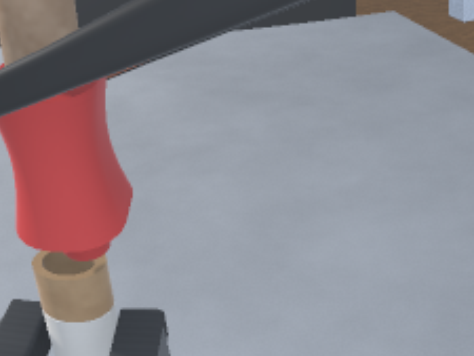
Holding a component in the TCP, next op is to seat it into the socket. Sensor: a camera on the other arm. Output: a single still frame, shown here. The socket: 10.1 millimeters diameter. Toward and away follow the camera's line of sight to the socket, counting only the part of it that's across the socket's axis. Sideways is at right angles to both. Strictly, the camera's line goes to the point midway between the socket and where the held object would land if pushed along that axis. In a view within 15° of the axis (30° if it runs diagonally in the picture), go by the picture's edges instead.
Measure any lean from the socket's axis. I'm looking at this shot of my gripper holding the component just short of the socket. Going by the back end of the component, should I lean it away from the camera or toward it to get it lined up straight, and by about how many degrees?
Away from the camera, 6.5°
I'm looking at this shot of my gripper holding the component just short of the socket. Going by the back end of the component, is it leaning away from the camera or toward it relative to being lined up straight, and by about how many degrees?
Toward the camera, 6.5°
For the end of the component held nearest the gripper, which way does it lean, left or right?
left
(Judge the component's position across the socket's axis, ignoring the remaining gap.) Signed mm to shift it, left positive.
4 mm
